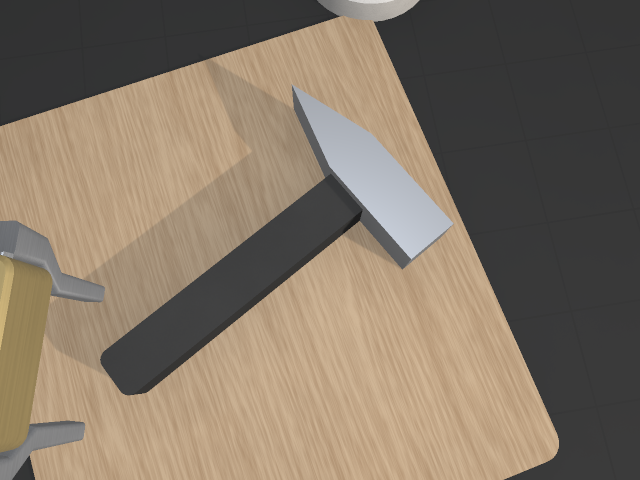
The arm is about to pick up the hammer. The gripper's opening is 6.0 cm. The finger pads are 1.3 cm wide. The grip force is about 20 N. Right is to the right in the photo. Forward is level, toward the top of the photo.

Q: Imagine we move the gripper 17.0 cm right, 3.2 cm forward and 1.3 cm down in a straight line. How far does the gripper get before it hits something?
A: About 10.3 cm
